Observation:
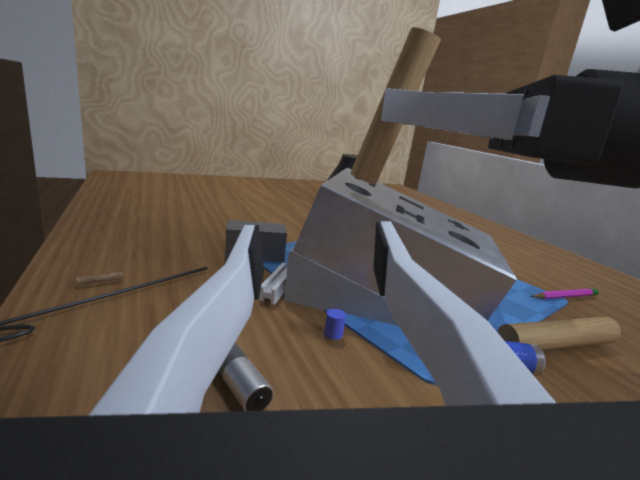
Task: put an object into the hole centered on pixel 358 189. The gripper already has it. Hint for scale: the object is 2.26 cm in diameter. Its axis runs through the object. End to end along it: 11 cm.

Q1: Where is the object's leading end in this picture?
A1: (363, 178)

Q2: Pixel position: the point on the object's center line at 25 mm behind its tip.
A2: (376, 148)

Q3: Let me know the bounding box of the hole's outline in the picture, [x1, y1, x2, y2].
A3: [344, 182, 371, 196]

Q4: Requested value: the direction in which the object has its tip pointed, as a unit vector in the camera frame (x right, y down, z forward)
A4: [-0.36, 0.87, 0.34]

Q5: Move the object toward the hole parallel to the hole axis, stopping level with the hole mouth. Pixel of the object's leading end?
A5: (355, 194)

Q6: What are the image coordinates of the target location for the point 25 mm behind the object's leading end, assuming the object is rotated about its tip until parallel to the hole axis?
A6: (376, 149)

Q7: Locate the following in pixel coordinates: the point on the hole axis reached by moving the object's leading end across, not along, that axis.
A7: (365, 174)

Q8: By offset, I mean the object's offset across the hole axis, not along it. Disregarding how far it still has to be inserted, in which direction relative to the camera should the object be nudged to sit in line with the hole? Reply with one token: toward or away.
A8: away

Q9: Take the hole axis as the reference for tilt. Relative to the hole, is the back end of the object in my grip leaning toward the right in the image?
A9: No

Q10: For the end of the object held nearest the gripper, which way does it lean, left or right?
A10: left

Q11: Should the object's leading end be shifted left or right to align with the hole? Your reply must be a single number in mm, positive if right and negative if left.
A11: +0.1

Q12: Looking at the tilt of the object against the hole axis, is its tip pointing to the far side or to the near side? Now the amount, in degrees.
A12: 2° to the near side

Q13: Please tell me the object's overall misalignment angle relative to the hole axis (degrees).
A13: 3
